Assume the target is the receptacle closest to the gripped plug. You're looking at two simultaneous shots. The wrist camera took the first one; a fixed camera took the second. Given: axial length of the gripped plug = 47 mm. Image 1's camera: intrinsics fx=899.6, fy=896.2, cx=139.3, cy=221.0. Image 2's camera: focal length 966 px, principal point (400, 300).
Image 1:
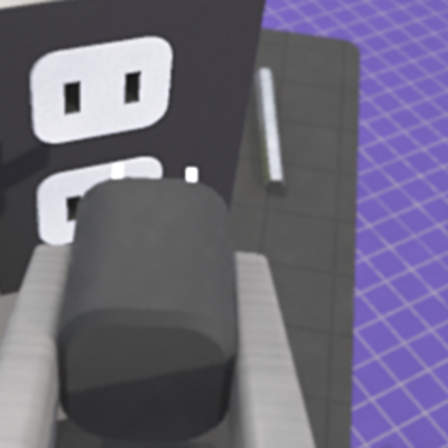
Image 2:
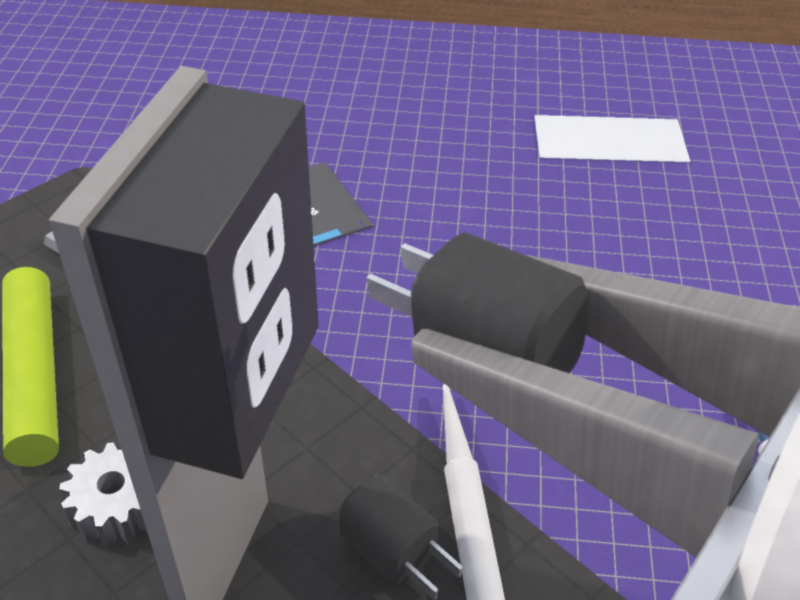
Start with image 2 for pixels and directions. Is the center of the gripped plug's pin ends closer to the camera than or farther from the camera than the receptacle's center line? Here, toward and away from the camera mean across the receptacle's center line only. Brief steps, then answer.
Image 2: tip at (385, 270), receptacle at (260, 258)
Image 1: tip at (154, 180), receptacle at (102, 93)
Let g be the gap along the axis, d the offset away from image 2's camera, and s the offset downward in image 2
s ≈ -3.8 mm
In image 2 it looks 28.6 mm out along the axis: 0.94 g + 0.33 d = 28.6
In image 1 it looks 17.6 mm out along the axis: 0.67 g + 0.67 d + 0.31 s = 17.6
Solving: g = 31.7 mm, d = -3.7 mm
=> closer
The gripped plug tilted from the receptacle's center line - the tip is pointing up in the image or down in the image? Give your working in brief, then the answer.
Tip at (385, 270)
30 mm back along its center line: (494, 316)
If it were straight, that would be at (512, 297)
The difference has a component of 22.4 px down in the image
At about 4.52 px/mm, that's 22.4 / 4.52 = 5.0 mm
Its rear end leans asin(5.0 / 30) = 10° that way, so its tip points up in the image
=> up
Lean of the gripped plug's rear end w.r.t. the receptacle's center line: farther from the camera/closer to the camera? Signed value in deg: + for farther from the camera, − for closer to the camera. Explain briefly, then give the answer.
If it were straight, the gripped plug would be seen about 78° from end-on
It's seen about 58° from end-on
Its rear end leans 78 - 58 = 20° closer to the camera, so its tip points farther from the camera
=> -20
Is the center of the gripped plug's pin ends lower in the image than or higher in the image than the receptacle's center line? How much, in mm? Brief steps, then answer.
Tip at (385, 270), receptacle at (260, 258)
Gap along the axis ≈ 31.7 mm
Pushed straight in, it lands at (259, 242)
Its miss has a component of 15.7 px up in the image
Scale that way ≈ 4.16 px/mm
Offset = 15.7 / 4.16 = 3.8 mm
=> higher, 3.8 mm
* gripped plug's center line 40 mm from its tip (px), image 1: (146, 350)
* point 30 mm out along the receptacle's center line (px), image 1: (149, 194)
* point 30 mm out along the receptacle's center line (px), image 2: (379, 284)
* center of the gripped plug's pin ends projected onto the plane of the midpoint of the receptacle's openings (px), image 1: (103, 72)
